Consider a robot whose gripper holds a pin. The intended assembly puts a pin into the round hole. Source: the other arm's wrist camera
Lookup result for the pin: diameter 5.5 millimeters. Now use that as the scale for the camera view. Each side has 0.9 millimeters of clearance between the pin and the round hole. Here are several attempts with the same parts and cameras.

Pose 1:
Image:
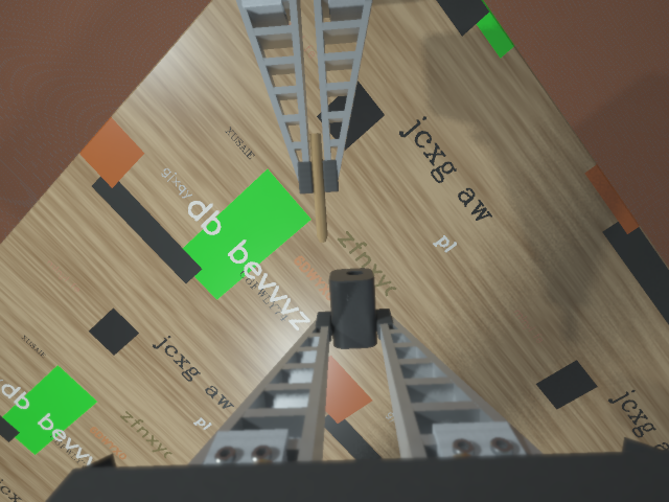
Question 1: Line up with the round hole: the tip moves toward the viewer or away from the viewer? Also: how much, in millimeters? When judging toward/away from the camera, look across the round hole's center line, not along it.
Toward, 22.7 mm

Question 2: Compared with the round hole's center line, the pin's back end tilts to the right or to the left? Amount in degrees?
0°

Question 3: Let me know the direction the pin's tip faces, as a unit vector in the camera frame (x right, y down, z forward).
[0.06, 0.98, 0.18]

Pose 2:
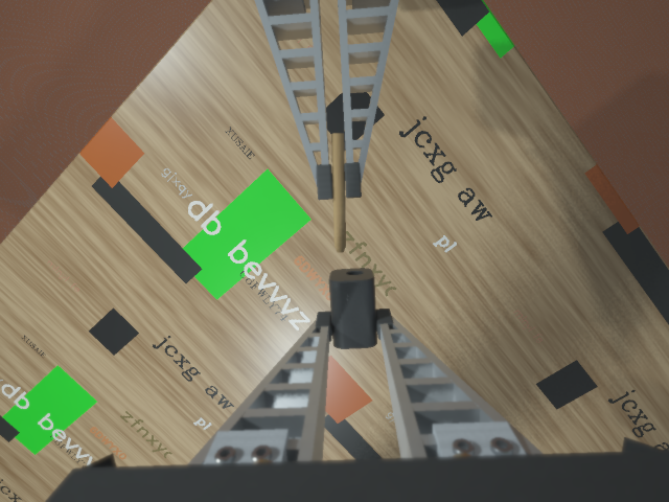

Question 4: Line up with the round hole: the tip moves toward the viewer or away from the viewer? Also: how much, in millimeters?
Toward, 7.0 mm

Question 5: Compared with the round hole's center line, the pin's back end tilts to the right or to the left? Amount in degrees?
Right, 2°

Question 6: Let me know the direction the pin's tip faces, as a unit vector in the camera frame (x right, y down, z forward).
[0.03, 0.98, 0.20]

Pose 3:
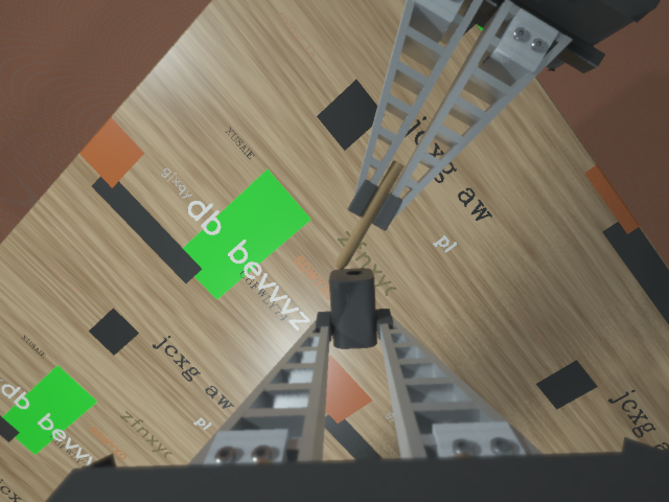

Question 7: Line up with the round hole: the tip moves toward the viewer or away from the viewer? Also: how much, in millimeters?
Toward, 0.2 mm

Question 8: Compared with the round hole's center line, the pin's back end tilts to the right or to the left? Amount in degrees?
Right, 33°

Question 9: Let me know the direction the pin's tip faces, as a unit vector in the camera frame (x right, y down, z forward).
[-0.49, 0.86, 0.14]

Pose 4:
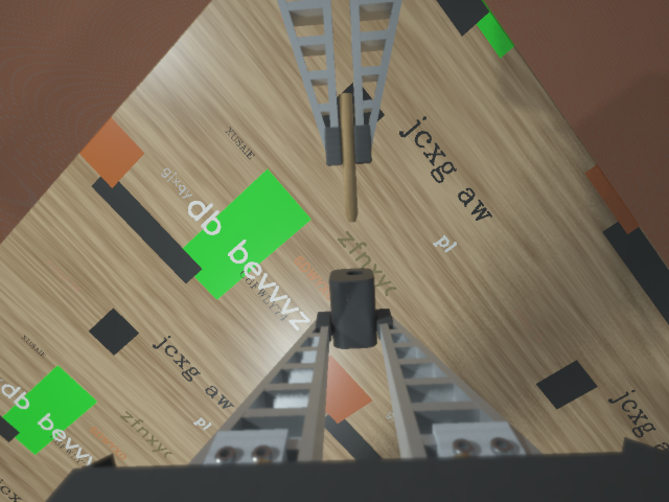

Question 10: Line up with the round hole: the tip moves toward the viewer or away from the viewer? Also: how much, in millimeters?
0.0 mm

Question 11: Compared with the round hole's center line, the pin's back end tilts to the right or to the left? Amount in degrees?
0°

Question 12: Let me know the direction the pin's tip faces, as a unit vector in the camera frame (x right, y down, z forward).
[0.06, 0.98, 0.18]

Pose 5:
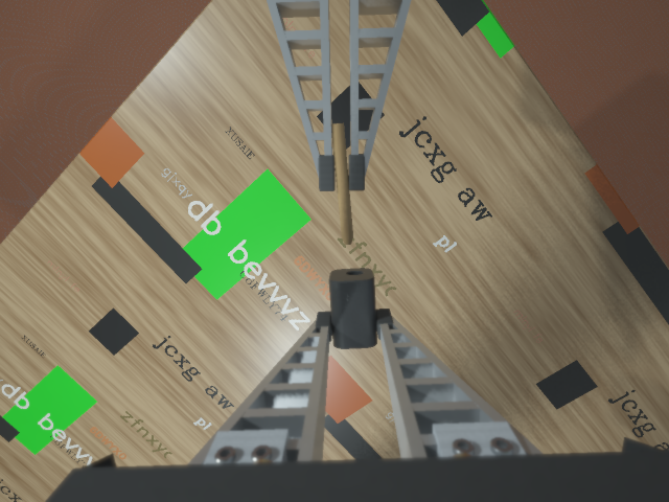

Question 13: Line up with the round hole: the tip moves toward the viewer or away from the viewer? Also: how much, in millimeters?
Toward, 6.6 mm

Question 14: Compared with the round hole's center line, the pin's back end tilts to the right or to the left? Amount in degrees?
Left, 2°

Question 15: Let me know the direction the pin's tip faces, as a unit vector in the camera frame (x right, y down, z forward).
[0.10, 0.95, 0.29]

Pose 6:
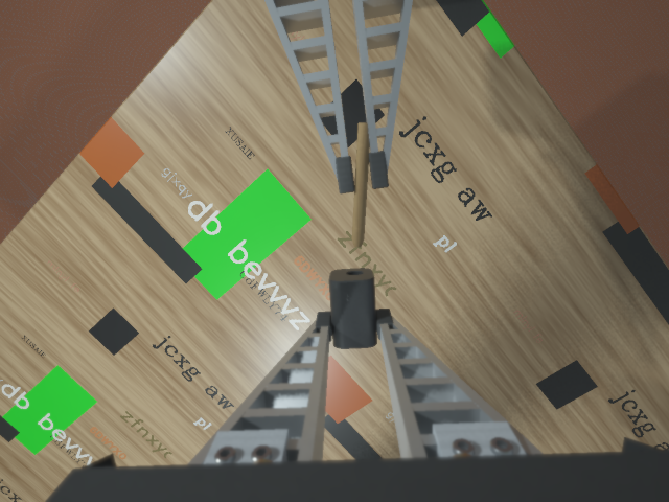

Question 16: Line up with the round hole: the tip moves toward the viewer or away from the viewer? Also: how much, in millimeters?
Toward, 1.6 mm

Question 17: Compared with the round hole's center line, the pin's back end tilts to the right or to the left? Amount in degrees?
Right, 6°

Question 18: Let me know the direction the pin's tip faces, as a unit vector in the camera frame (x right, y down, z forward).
[-0.05, 0.98, 0.18]

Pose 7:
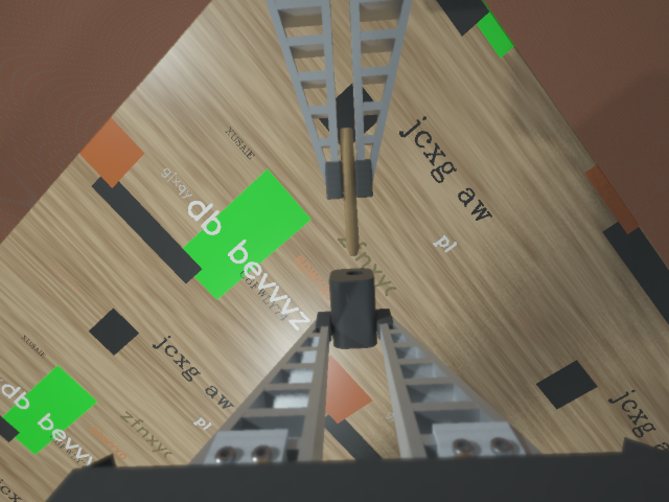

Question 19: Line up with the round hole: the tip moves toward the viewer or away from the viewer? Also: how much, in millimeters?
Away, 4.7 mm

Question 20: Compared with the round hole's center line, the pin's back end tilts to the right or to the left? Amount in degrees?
0°

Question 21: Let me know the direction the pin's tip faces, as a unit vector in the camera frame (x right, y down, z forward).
[0.07, 0.98, 0.17]

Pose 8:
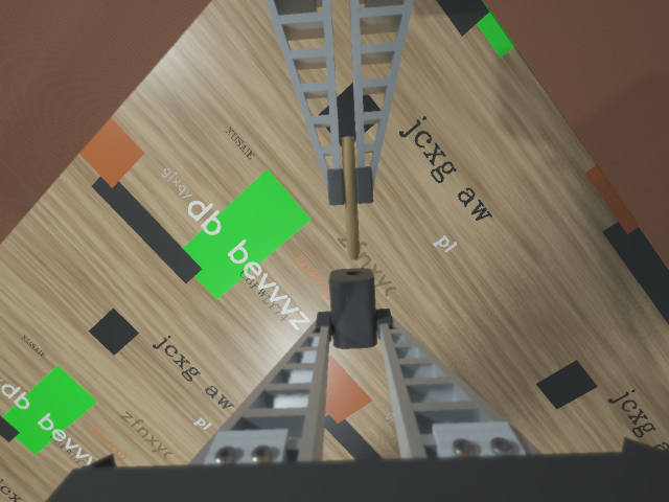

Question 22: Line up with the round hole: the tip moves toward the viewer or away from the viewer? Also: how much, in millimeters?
Toward, 0.7 mm

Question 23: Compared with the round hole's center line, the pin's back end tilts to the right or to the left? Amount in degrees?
0°

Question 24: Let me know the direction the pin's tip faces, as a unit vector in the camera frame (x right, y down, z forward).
[0.06, 0.98, 0.18]
